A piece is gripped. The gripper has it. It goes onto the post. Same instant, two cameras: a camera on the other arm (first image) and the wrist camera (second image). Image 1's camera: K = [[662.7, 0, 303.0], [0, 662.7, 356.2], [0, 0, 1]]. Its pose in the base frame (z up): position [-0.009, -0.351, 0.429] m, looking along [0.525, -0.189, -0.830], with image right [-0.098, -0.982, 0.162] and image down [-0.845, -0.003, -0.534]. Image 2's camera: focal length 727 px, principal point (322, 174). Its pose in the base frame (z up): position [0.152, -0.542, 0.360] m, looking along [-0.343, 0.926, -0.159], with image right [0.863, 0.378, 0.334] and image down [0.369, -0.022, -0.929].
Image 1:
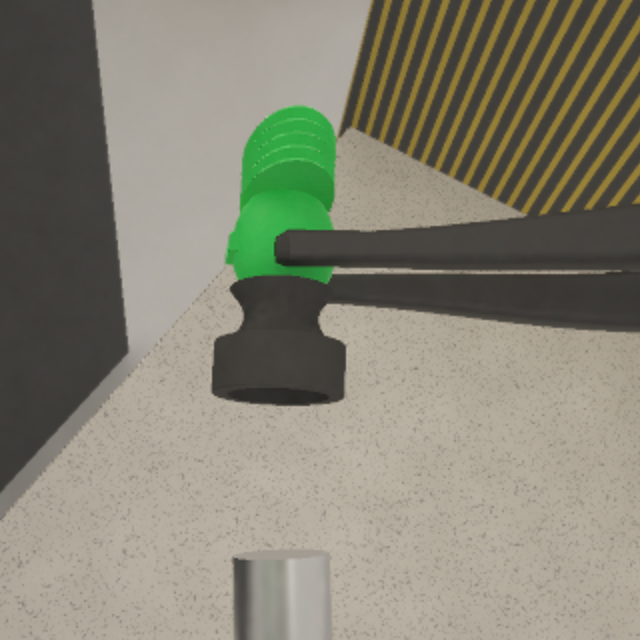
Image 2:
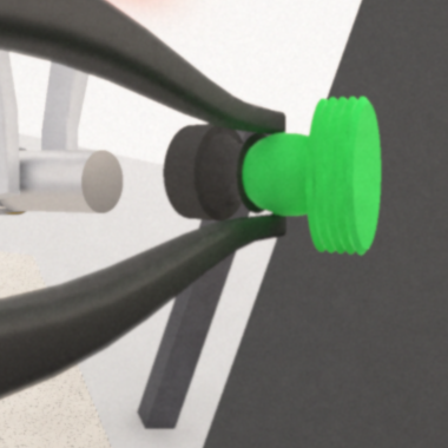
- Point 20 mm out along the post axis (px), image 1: (278, 448)
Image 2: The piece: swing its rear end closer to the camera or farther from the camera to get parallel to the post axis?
Farther
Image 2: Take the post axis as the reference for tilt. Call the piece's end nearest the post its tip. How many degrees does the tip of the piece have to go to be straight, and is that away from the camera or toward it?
3.8°, toward the camera
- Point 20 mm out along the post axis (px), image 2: (161, 182)
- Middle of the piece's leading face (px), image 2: (192, 171)
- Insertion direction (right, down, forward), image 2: [-0.93, 0.00, 0.38]
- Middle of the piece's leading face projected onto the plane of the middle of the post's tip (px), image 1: (282, 555)
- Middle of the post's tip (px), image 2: (103, 181)
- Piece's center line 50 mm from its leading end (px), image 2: (359, 175)
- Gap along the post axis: 29.9 mm
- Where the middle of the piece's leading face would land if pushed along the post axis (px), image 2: (103, 171)
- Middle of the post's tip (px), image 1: (281, 554)
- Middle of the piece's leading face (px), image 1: (278, 396)
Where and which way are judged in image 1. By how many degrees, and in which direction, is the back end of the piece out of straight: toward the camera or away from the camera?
1.6°, away from the camera
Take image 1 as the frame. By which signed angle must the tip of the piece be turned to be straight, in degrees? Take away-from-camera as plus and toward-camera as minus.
+1.6°
